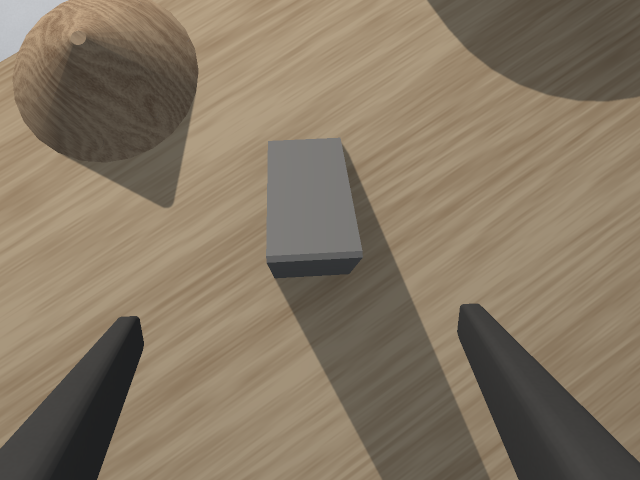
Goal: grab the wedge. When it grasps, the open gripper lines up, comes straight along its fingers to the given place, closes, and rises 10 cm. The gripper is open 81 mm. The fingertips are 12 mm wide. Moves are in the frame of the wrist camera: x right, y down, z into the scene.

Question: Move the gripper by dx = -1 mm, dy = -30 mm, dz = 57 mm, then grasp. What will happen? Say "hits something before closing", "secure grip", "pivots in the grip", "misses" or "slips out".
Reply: secure grip
